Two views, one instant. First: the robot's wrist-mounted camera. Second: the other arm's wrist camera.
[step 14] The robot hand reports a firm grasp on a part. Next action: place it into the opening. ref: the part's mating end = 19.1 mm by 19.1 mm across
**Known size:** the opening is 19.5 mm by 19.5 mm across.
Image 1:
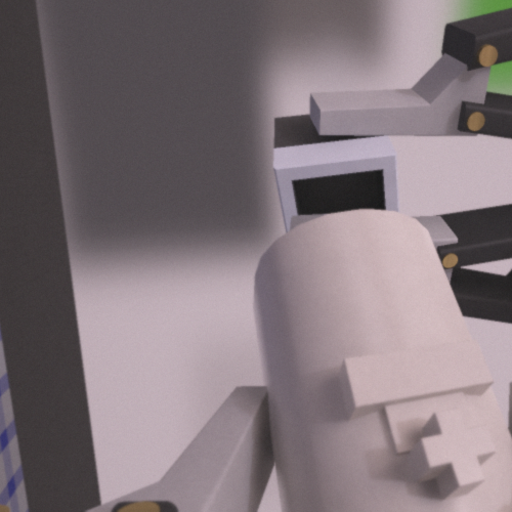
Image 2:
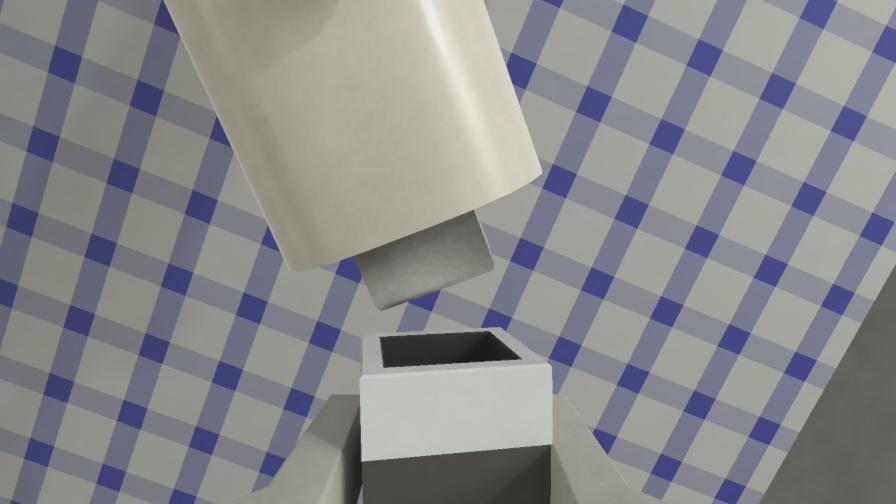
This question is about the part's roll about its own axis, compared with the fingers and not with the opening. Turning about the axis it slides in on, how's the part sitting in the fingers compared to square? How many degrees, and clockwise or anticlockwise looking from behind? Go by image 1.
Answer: 14 degrees clockwise

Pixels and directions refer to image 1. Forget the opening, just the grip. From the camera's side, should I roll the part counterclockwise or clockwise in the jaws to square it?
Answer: counterclockwise

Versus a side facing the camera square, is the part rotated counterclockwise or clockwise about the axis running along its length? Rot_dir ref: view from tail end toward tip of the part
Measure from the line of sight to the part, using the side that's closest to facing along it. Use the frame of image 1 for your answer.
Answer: Clockwise

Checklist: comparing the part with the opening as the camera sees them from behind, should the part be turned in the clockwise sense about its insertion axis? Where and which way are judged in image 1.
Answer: No

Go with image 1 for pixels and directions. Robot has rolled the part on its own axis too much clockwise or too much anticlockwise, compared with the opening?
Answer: clockwise

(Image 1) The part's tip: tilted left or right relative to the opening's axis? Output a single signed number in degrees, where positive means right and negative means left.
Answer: -4

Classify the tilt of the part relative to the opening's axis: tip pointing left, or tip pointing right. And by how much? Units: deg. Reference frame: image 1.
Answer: 4° left

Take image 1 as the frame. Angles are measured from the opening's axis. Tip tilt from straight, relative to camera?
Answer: 22° toward the camera.

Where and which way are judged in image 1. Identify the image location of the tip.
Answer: (331, 242)

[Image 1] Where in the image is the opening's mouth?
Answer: (342, 215)

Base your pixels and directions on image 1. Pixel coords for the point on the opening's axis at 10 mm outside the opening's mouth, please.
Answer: (347, 236)

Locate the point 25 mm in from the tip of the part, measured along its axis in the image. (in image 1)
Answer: (359, 346)

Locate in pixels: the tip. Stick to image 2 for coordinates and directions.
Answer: (439, 275)

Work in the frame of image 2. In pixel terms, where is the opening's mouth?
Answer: (443, 346)

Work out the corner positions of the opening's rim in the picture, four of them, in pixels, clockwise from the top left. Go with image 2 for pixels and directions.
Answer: (381, 337), (487, 331), (519, 358), (386, 367)

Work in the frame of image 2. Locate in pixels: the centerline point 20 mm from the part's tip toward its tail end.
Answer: (393, 163)

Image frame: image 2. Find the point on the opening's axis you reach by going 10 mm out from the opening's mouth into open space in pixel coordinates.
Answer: (442, 285)

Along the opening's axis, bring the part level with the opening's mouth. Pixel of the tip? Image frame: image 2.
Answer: (440, 342)

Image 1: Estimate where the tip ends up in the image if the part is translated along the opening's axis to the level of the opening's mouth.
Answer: (327, 217)
